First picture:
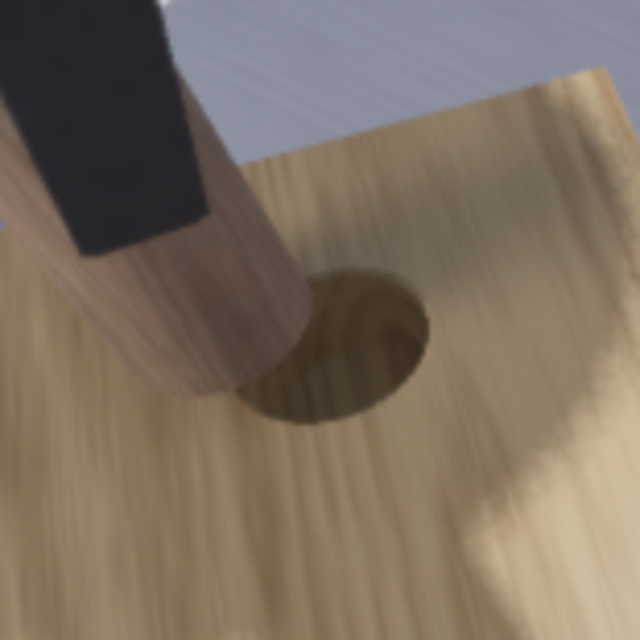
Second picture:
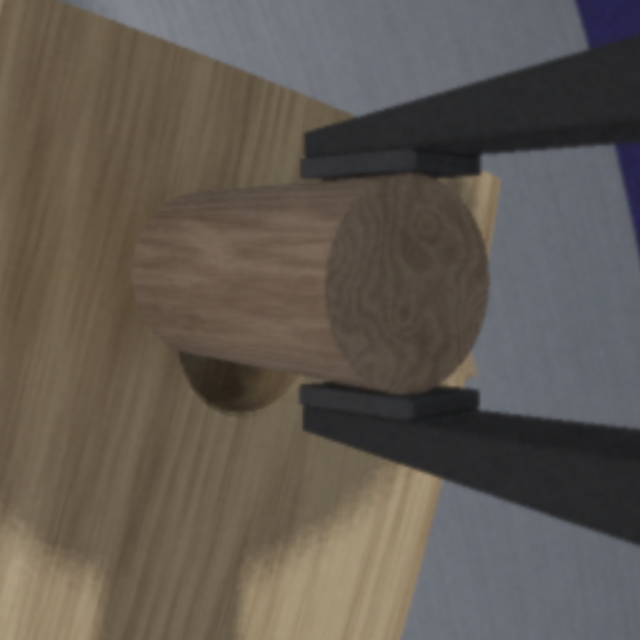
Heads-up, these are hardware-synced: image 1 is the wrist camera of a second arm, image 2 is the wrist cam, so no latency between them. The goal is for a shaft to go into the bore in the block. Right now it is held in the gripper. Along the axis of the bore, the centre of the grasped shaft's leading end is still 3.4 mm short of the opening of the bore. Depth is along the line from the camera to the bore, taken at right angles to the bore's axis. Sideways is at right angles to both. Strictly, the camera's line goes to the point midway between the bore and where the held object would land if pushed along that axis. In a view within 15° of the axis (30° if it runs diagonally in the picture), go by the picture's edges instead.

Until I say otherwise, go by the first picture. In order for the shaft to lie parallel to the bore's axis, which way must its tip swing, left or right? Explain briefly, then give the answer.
Tip at (218, 321)
10 mm back along its center line: (186, 276)
If it were straight, that would be at (189, 274)
The difference has a component of 3.9 px left
At about 8.75 px/mm, that's 3.9 / 8.75 = 0.4 mm
Its tail end leans asin(0.4 / 10) = 2° that way, so its tip points right
Final answer: left

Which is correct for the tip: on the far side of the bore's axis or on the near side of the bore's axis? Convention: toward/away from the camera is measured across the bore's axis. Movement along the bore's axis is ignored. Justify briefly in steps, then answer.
The first picture: tip at (218, 321), bore at (332, 342)
The second picture: tip at (204, 273), bore at (250, 333)
Let g be the gap along the axis, d the offset away from the first picture's camera, and s the offset to the right in the first picture
s ≈ -10.9 mm
In the first picture it looks 8.7 mm out along the axis: 0.66 g + 0.75 d + 0.03 s = 8.7
In the second picture it looks -7.9 mm across the axis (down is positive): -0.99 d - 0.11 s = -7.9
Solving: g = 3.2 mm, d = 9.2 mm
Final answer: far side
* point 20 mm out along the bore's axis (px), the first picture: (283, 247)
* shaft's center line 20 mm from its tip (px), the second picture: (277, 277)
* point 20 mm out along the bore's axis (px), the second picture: (328, 343)
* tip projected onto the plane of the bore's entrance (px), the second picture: (192, 272)
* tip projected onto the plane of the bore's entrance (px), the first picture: (228, 336)
